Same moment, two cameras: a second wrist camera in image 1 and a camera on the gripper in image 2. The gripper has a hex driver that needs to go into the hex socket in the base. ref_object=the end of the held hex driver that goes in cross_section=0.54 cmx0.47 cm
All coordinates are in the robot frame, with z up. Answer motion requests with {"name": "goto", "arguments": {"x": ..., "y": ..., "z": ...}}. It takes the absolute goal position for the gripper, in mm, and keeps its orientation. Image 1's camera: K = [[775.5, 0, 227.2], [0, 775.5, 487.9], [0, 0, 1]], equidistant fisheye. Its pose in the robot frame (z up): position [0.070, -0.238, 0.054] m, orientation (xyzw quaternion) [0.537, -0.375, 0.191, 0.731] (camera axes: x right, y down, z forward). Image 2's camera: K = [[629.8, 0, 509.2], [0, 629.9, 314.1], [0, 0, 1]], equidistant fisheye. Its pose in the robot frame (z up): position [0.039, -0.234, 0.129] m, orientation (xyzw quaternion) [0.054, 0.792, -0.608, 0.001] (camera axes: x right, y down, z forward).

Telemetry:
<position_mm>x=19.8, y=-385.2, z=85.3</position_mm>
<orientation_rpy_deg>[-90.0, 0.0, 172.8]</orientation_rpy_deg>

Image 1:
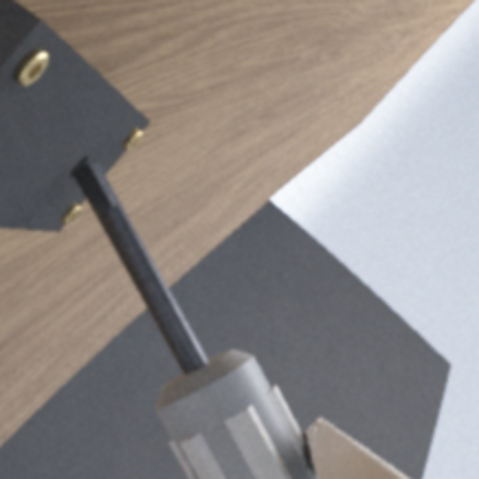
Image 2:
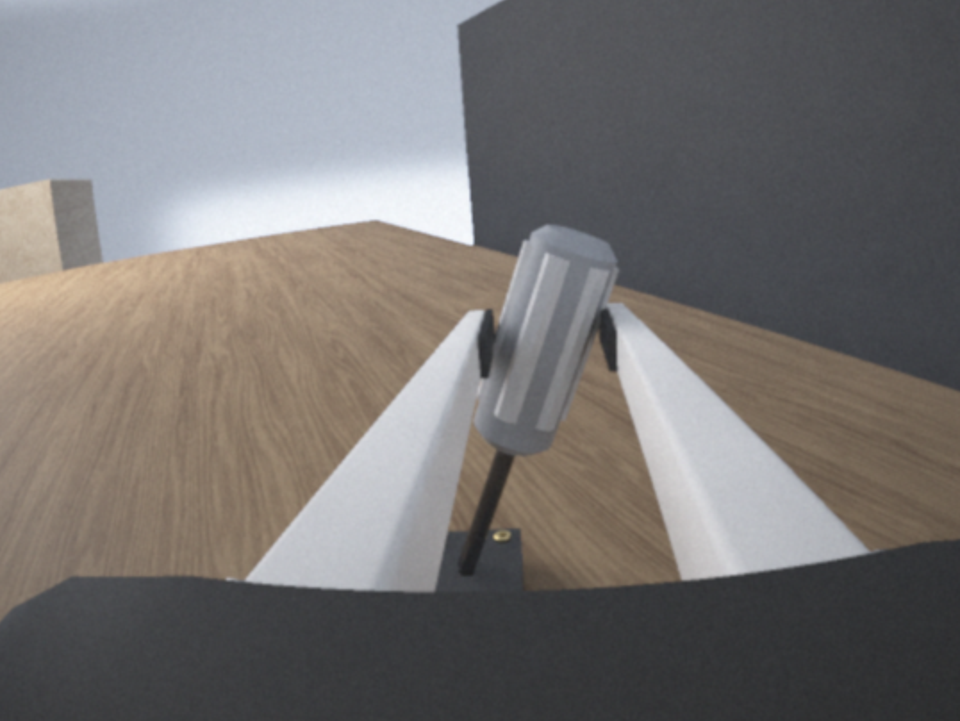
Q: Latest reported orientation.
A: [-90.0, 0.0, 172.8]

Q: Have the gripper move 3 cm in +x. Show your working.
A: Now at x=19.8, y=-385.2, z=85.3
Move by x=30.0, y=0.0, z=0.0
x: 19.8 + 30.0 = 49.8
y: -385.2 + 0.0 = -385.2
z: 85.3 + 0.0 = 85.3
Answer: {"name": "goto", "arguments": {"x": 49.8, "y": -385.2, "z": 85.3}}
